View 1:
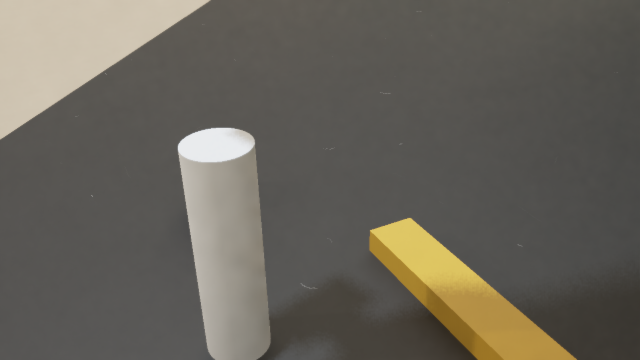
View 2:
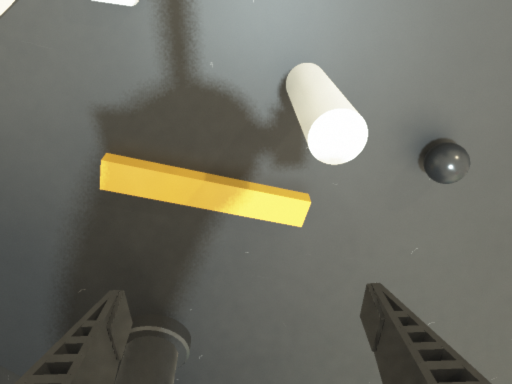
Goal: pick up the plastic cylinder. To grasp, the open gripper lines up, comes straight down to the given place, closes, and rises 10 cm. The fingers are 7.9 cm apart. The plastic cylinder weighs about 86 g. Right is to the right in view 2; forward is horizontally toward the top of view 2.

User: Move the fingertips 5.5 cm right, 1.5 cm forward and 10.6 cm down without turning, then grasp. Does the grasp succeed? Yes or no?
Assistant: Yes
